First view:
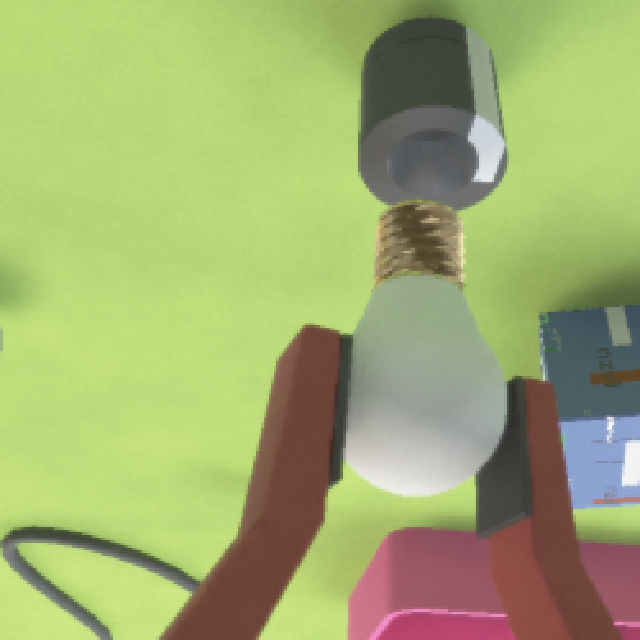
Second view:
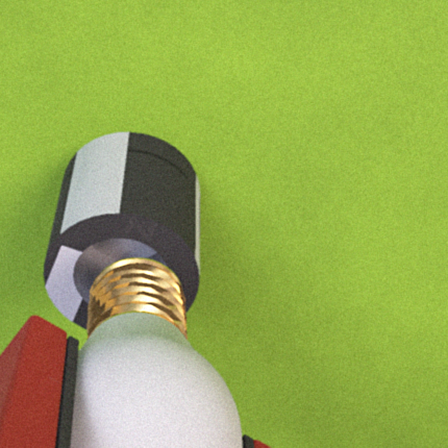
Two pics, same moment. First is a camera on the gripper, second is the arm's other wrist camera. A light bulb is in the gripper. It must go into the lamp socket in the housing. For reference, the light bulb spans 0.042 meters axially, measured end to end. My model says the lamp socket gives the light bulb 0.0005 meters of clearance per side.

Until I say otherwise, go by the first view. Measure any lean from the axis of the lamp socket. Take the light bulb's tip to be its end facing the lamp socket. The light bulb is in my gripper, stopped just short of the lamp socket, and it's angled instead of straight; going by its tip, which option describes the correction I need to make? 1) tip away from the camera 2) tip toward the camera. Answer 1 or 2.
1
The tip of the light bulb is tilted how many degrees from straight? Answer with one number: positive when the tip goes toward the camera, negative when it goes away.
+6°
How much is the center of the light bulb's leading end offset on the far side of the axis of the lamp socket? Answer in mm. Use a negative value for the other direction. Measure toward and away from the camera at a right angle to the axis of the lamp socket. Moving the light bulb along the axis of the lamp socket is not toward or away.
4.4
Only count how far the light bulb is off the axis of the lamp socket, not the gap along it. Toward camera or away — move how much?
4.4 mm toward the camera.
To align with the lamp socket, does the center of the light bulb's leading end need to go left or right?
right
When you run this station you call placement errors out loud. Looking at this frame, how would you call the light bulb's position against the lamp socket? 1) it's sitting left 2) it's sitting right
1
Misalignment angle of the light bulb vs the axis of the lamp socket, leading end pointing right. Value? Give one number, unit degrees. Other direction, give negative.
3
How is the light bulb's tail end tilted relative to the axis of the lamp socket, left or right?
left
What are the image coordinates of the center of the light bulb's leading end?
(419, 224)
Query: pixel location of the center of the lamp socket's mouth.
(432, 164)
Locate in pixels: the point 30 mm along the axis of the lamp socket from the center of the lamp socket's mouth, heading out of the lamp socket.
(441, 315)
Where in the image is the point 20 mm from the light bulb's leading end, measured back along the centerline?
(417, 337)
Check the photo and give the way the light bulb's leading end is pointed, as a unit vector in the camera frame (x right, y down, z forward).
[0.02, -0.79, 0.61]
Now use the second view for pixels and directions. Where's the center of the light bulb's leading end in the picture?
(136, 296)
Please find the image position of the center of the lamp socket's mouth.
(121, 277)
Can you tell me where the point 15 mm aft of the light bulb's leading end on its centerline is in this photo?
(137, 361)
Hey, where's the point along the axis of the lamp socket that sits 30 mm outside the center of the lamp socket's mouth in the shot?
(104, 426)
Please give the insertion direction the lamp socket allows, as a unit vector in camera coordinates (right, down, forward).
[0.06, -0.46, 0.89]
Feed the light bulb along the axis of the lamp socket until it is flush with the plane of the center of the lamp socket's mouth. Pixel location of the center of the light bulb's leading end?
(140, 257)
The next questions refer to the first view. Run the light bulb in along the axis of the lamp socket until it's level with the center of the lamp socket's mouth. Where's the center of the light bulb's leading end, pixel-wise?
(418, 184)
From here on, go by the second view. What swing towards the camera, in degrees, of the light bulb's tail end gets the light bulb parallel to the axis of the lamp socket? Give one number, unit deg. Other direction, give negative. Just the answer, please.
-6
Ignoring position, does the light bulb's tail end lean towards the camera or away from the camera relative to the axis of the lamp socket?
towards
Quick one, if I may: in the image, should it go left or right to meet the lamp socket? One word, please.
left
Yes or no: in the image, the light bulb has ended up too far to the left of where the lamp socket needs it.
No
